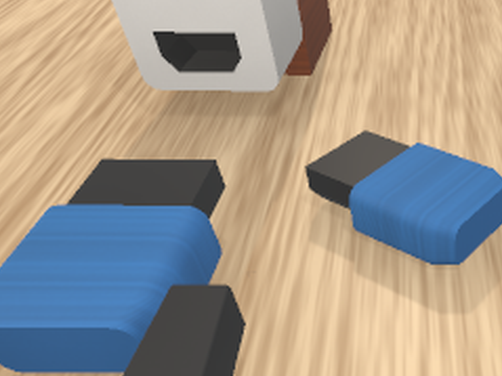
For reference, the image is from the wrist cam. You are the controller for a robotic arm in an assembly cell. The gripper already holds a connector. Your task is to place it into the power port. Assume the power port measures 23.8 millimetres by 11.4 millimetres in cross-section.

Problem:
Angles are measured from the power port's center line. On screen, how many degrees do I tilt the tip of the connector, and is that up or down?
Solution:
2°, down
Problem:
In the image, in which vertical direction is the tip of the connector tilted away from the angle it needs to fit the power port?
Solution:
Up
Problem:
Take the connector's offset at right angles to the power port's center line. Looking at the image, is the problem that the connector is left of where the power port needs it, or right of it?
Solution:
It's right of it.
